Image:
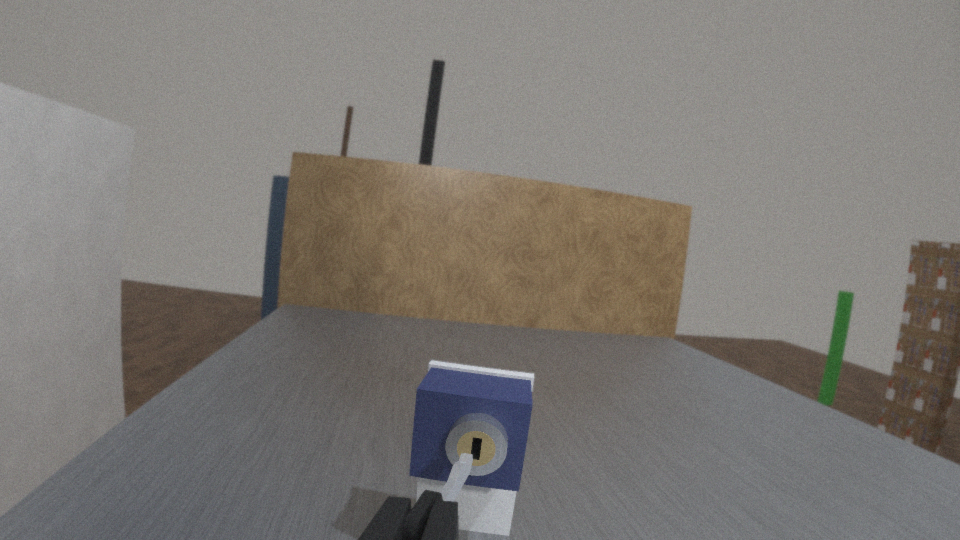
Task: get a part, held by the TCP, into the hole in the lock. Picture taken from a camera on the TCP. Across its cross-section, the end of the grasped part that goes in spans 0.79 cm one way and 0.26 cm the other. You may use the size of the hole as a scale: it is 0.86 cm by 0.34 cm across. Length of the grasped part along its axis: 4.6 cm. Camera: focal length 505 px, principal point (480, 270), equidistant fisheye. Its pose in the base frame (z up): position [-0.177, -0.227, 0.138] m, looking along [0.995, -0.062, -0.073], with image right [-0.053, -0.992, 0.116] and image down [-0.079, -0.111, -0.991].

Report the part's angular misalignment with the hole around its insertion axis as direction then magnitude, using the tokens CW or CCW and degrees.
CCW 6

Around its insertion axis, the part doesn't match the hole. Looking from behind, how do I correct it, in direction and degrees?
Clockwise by 6°

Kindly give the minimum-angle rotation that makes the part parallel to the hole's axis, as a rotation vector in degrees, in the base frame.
[2, 13, 12]

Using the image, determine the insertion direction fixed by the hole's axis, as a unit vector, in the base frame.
[0.99, -0.13, 0.00]

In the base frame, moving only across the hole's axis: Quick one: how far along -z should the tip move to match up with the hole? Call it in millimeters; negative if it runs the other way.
+5.4

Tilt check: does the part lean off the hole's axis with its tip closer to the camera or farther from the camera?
closer

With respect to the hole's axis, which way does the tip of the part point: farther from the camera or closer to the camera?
closer

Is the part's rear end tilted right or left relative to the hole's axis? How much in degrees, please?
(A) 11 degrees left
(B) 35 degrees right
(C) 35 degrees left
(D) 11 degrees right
A

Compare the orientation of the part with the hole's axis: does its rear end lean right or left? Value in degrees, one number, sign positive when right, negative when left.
-11

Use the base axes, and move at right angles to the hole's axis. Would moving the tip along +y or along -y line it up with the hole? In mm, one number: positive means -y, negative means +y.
+1.4

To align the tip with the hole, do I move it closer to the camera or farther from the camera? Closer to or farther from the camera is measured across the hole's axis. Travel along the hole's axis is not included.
farther
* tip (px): (468, 456)
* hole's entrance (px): (476, 448)
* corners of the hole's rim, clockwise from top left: (472, 437), (482, 438), (479, 460), (470, 458)
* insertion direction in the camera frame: [0.08, -0.06, 0.99]
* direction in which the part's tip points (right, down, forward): [0.30, -0.26, 0.92]

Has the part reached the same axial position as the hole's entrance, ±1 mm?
no
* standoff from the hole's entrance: 18.8 mm
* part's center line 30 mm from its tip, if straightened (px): (457, 502)
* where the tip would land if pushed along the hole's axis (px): (474, 434)
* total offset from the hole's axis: 5.6 mm
